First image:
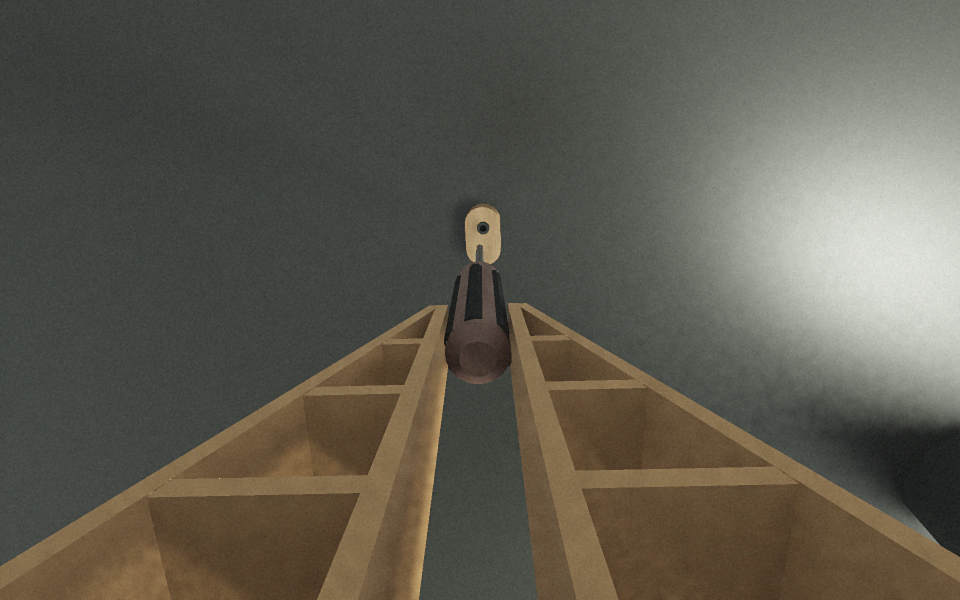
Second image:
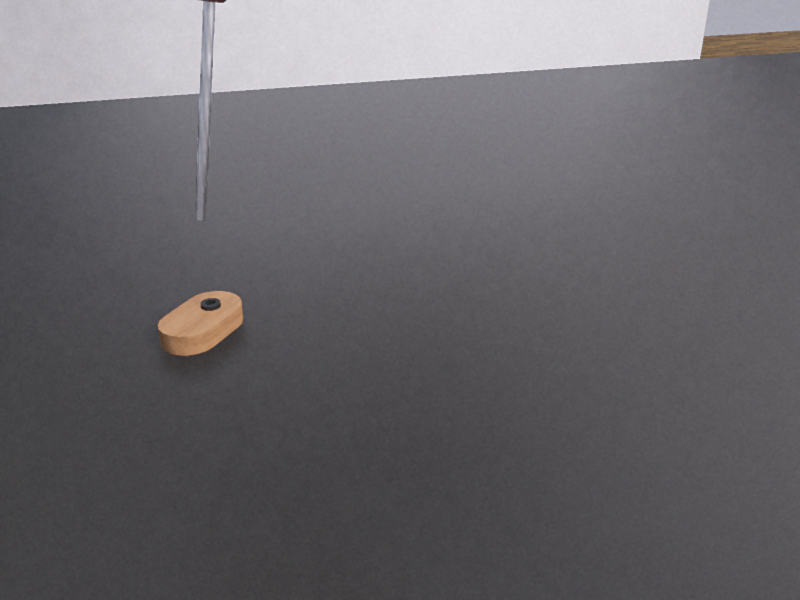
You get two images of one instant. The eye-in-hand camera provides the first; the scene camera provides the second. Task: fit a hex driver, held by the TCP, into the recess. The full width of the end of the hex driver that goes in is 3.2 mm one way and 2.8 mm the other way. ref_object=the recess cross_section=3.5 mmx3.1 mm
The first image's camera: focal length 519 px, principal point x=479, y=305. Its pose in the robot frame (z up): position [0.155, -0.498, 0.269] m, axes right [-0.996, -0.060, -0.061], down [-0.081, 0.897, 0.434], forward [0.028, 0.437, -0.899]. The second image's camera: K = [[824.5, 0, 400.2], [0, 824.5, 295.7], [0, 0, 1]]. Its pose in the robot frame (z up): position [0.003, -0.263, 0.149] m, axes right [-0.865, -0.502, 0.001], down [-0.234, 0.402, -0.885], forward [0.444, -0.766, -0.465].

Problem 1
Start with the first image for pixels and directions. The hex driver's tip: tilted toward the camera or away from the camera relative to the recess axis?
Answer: Away
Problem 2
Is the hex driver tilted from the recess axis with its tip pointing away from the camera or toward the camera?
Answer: Away
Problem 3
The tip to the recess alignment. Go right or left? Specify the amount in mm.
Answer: 0 mm
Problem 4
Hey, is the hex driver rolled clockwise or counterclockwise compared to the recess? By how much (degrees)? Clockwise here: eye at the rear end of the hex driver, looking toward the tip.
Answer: Unclear from this view: probably between 7° clockwise and 24° counterclockwise. I'd look again from closer, or from another side.
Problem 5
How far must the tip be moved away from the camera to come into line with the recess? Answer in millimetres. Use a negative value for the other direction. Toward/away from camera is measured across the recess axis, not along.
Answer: 0
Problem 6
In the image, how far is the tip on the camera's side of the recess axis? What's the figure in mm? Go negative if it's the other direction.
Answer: 0
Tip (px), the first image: x=479, y=247
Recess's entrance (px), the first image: x=483, y=228
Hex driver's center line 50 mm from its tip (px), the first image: x=479, y=273
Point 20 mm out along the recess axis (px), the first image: x=480, y=242
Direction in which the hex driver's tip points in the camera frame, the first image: [0.00, -0.28, 0.96]
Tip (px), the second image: x=200, y=219
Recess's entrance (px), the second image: x=210, y=302
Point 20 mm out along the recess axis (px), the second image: x=203, y=241
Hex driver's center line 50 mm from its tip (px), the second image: x=207, y=38
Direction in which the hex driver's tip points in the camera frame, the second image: [-0.13, 0.93, 0.35]
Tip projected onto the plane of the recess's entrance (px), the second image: x=210, y=302
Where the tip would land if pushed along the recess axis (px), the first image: x=483, y=228
